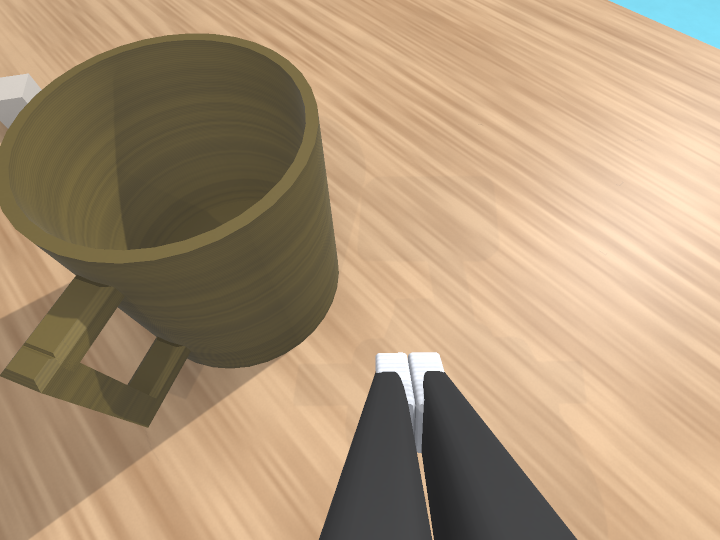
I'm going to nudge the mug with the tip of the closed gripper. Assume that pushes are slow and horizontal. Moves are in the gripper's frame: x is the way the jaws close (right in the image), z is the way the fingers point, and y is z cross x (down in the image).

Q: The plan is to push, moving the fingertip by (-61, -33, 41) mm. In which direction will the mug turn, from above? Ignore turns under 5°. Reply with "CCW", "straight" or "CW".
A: straight
